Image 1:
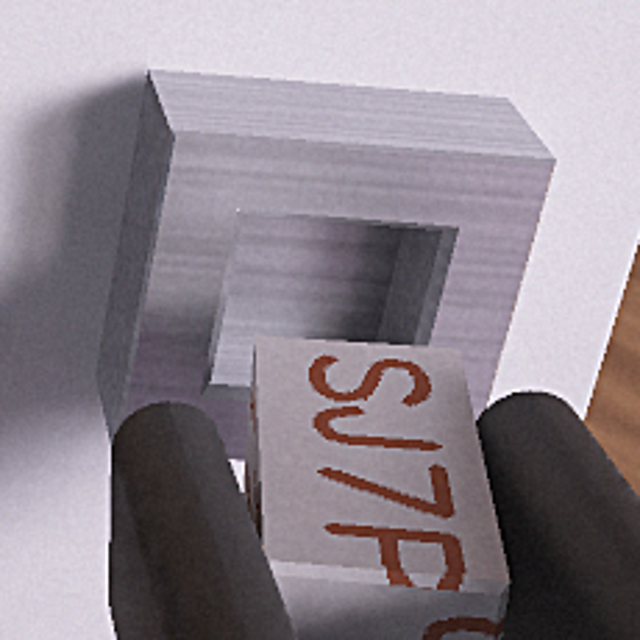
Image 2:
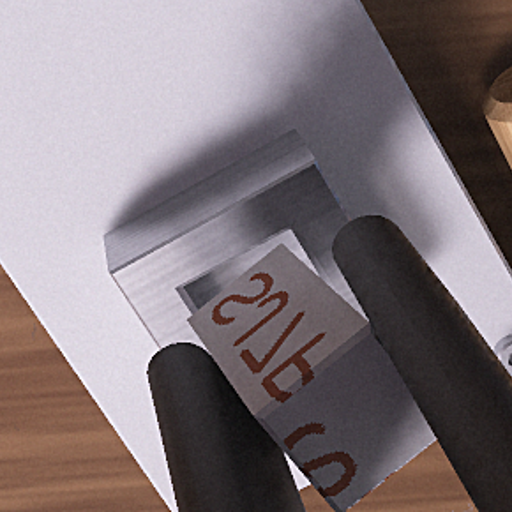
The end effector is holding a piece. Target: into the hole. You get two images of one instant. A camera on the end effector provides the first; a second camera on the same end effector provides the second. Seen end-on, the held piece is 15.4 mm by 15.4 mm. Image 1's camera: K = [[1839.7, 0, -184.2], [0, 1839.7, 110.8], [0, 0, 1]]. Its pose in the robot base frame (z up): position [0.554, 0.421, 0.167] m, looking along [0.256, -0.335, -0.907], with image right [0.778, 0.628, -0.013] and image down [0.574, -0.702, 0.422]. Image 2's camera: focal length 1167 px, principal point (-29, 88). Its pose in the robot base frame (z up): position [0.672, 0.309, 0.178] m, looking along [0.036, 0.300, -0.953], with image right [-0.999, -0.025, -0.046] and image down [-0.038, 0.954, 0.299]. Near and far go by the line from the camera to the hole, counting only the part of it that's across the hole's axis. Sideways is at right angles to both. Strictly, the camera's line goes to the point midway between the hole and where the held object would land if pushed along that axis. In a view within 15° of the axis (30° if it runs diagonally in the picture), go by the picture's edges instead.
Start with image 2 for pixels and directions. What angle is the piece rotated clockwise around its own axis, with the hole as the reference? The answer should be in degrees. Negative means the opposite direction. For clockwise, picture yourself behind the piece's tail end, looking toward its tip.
-7
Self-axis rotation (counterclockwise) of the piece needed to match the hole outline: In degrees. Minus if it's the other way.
-7
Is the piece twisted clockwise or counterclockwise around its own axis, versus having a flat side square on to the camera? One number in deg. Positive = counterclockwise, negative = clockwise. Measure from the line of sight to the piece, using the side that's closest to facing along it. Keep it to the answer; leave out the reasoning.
-1
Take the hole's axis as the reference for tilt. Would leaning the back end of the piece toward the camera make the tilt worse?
Yes
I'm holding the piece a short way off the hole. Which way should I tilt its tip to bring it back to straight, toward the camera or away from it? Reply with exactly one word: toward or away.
toward
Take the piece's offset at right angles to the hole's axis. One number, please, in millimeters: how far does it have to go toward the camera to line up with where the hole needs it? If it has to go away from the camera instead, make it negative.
-3.7 mm
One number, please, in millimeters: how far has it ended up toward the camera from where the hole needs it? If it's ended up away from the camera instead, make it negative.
+3.7 mm
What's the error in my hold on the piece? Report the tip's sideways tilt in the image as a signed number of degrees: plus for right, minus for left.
-9°
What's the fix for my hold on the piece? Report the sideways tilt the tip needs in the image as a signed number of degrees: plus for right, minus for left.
9°
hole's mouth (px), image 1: (326, 314)
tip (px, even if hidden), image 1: (346, 418)
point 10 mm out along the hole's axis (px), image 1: (356, 379)
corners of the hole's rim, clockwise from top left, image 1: (246, 220), (446, 235), (402, 403), (212, 389)
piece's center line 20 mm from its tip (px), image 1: (366, 584)
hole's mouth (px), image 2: (266, 307)
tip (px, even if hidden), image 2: (268, 322)
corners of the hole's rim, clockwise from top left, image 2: (183, 289), (292, 231), (349, 325), (242, 380)
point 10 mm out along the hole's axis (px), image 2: (282, 345)
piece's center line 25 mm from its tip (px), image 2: (344, 409)
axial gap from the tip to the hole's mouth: 10.0 mm
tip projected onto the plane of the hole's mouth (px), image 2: (253, 286)
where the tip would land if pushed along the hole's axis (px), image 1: (317, 351)
